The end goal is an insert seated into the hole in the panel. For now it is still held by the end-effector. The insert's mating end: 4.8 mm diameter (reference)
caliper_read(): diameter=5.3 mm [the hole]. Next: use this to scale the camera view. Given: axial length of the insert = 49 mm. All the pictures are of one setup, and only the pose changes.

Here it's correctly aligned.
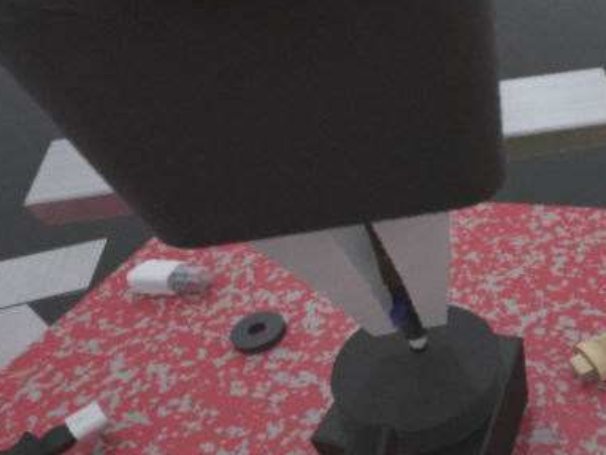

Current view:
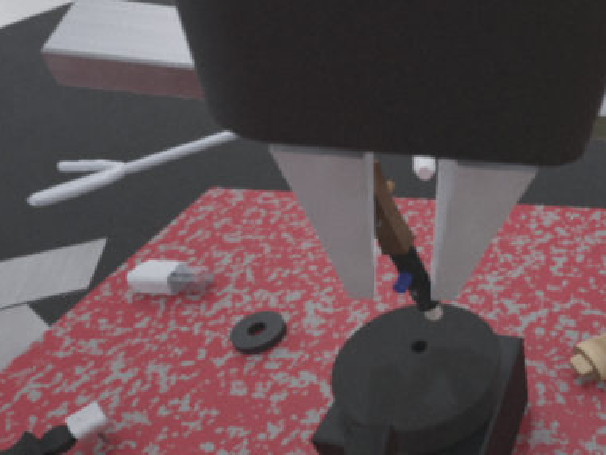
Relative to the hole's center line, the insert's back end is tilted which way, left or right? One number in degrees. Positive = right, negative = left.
-10

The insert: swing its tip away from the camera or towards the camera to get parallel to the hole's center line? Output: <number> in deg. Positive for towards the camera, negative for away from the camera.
-4

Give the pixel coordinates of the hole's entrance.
(419,346)

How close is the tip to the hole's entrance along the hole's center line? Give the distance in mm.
11.1 mm

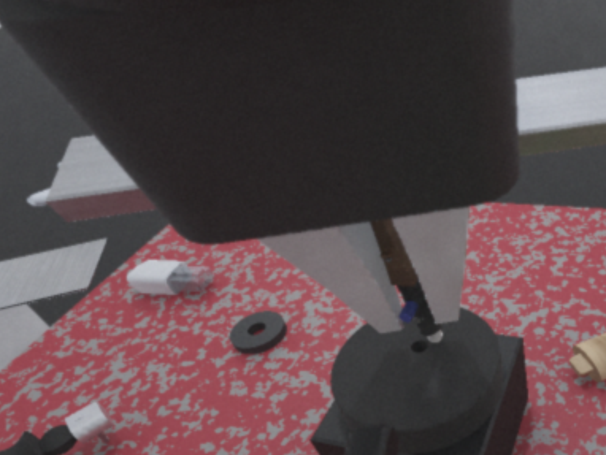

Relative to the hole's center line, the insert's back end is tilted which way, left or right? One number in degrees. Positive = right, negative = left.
-8

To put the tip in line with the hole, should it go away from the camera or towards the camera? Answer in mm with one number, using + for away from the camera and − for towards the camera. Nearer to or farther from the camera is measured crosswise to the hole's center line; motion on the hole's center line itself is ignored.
-0.7

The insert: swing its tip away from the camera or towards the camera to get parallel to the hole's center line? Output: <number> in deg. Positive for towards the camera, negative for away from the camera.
0

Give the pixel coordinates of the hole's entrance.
(419,346)

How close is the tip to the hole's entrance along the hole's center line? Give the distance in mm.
0.9 mm
